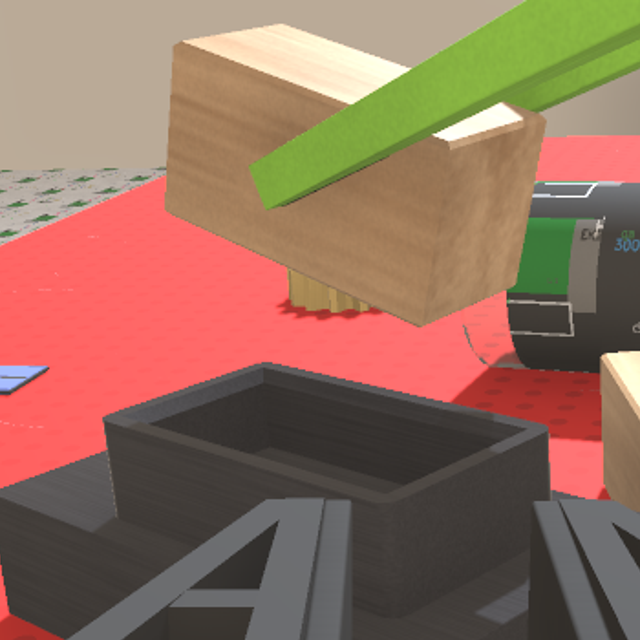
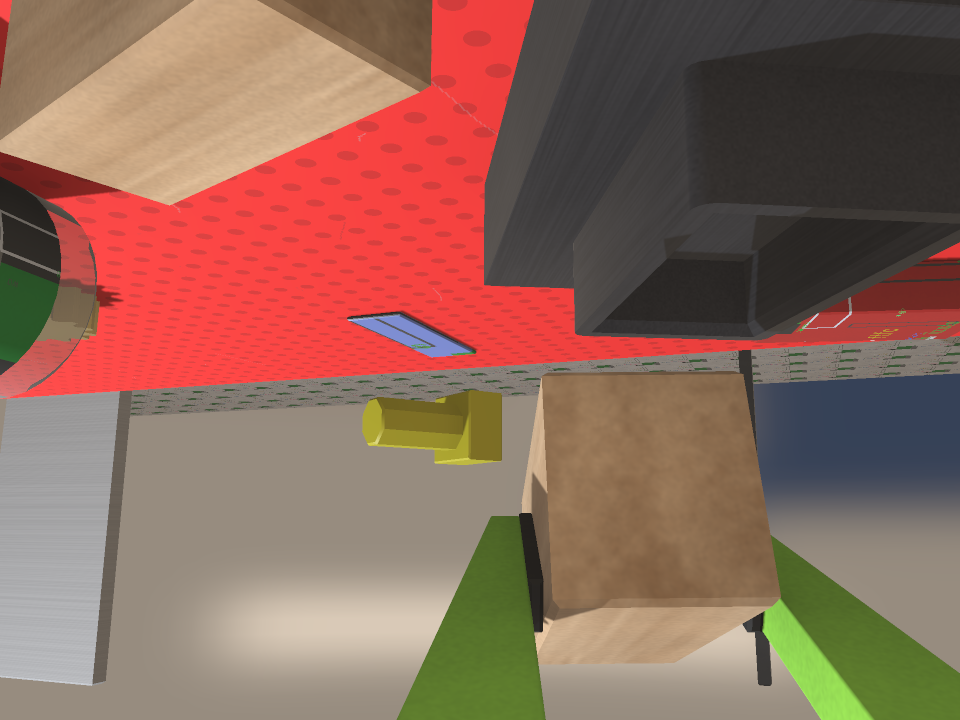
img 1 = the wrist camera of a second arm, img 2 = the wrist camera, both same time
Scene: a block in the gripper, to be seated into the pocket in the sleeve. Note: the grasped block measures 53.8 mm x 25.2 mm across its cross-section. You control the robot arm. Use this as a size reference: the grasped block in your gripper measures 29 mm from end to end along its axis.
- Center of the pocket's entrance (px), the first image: (316, 422)
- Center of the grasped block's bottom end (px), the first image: (336, 251)
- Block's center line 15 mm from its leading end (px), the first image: (347, 163)
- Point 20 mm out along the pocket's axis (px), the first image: (305, 297)
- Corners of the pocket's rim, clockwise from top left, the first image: (138, 415), (262, 372), (509, 430), (385, 486)
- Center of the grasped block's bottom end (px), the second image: (611, 445)
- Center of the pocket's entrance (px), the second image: (738, 290)
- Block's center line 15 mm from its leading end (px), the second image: (619, 541)
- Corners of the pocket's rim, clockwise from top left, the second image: (604, 330), (724, 220), (942, 229), (748, 334)
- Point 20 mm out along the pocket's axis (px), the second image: (746, 423)
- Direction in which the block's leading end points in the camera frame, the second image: [-0.01, -0.89, 0.45]
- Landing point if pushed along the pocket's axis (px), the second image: (607, 304)
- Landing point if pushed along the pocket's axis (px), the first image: (347, 382)
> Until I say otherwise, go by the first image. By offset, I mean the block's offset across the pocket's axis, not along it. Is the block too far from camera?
Yes
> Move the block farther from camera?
No
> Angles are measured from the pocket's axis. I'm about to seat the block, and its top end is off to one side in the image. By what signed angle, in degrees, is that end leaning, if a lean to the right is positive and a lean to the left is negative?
10.7°
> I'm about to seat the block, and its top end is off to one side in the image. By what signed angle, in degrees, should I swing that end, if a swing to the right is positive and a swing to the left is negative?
-10.7°
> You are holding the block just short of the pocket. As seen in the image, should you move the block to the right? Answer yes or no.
No
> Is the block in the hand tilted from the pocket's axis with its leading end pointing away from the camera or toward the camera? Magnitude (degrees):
Away, 10.8°
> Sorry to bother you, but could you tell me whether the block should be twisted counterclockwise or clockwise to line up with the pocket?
Clockwise
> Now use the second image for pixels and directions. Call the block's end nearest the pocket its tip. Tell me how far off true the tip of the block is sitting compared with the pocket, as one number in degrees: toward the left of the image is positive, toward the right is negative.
4.3°
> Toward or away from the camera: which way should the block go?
Toward the camera
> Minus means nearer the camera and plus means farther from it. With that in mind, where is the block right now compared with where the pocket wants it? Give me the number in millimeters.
+4.3 mm
